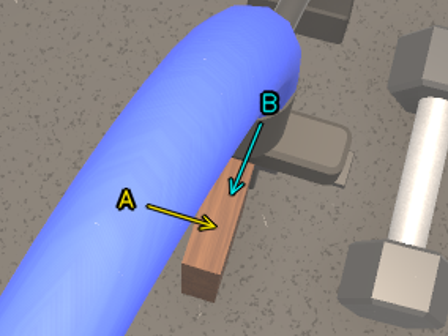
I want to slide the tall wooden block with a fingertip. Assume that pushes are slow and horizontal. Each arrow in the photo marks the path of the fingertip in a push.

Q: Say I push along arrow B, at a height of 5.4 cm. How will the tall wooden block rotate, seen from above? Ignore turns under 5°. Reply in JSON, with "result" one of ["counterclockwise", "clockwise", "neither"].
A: {"result": "neither"}
